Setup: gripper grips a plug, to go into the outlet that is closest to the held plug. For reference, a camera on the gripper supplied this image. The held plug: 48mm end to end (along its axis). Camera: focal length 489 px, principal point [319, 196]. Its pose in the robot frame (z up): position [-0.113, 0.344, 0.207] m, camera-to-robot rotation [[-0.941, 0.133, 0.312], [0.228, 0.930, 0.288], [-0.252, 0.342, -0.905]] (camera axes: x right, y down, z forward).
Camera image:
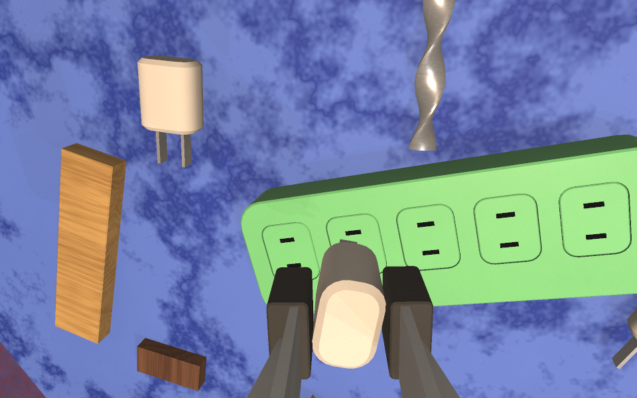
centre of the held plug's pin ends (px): [345, 257]
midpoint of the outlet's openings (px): [356, 246]
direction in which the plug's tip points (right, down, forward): [0.03, -0.28, 0.96]
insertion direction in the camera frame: [0.25, -0.34, 0.91]
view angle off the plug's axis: 24 degrees
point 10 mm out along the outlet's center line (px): [351, 256]
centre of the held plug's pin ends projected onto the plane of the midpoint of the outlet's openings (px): [359, 226]
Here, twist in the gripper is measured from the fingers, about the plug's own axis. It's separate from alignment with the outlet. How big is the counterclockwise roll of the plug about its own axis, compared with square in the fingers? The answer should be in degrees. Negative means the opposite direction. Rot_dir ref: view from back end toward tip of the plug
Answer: -11
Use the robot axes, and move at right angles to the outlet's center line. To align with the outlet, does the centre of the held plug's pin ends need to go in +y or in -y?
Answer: +y
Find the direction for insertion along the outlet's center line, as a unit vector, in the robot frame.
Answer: [0.00, 0.00, -1.00]
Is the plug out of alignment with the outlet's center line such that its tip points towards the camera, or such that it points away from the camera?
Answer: away
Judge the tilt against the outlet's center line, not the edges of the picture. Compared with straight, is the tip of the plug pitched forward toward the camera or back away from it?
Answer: The tip is pitched back away from the camera.
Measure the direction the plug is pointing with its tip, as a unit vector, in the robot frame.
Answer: [0.23, 0.02, -0.97]
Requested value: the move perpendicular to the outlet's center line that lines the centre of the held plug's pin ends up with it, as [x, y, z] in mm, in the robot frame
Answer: [3.1, 8.8, 0.0]
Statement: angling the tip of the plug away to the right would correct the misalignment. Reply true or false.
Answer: true
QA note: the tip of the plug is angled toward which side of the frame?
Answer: Left
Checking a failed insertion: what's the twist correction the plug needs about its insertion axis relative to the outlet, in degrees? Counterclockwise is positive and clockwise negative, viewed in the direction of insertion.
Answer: 23°
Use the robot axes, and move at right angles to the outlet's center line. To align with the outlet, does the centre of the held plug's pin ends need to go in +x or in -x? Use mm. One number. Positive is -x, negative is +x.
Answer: -3
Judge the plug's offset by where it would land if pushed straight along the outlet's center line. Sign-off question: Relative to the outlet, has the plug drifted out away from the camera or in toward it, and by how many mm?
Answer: In toward the camera, 9 mm
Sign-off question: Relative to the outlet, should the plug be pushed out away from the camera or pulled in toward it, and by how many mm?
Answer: Out away from the camera, 9 mm
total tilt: 14 degrees
